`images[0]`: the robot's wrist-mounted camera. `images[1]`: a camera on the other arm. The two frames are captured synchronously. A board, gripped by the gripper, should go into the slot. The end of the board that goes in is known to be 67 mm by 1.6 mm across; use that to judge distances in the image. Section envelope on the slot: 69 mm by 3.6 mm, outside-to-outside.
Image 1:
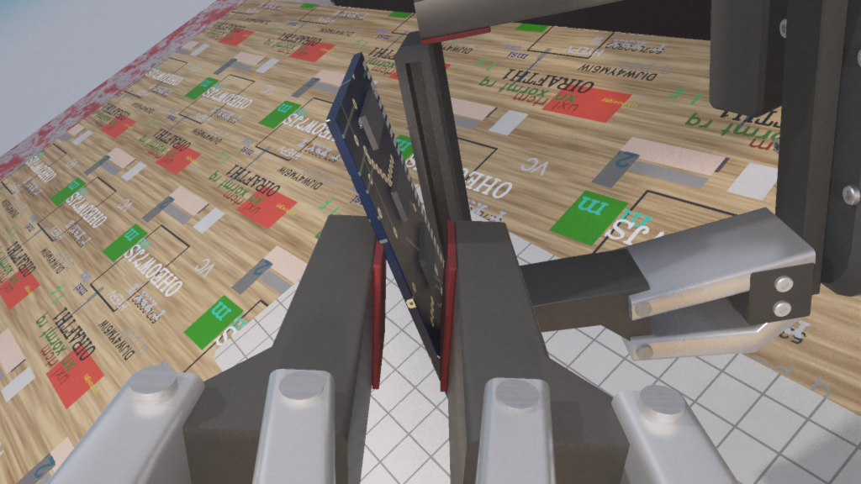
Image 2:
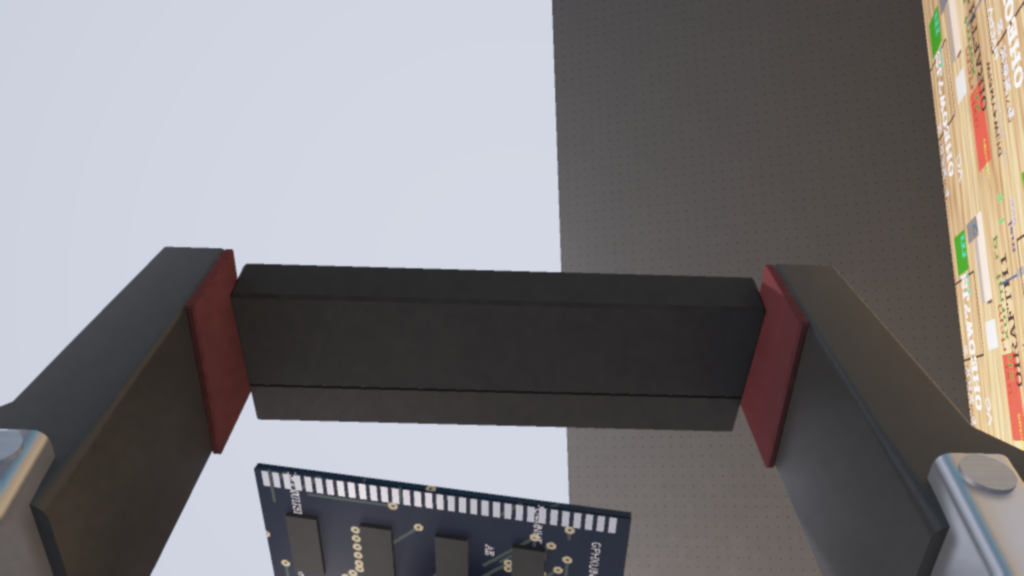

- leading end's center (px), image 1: [418, 204]
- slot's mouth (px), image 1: [439, 201]
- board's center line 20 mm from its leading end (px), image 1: [416, 250]
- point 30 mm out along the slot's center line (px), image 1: [426, 264]
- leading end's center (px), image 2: [437, 489]
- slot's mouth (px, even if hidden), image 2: [496, 407]
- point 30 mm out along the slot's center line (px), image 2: [493, 525]
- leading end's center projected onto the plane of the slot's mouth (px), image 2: [434, 401]
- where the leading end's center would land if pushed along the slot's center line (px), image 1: [428, 165]

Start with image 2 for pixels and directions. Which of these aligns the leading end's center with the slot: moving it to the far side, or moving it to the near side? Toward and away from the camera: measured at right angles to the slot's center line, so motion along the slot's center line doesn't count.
near side

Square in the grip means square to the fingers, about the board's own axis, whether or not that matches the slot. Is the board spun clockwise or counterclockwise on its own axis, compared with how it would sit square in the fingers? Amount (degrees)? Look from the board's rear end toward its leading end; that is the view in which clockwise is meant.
counterclockwise, 22°

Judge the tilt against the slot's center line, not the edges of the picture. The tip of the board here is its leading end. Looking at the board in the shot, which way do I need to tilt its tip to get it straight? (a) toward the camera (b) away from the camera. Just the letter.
a

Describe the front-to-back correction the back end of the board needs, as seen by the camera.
Leaning away from the camera

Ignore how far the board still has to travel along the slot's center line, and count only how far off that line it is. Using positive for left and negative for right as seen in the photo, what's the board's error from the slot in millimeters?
+9.7 mm

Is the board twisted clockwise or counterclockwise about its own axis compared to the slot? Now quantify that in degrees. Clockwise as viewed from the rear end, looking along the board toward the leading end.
counterclockwise, 9°

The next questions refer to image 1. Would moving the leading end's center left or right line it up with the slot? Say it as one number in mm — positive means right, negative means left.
+4.6
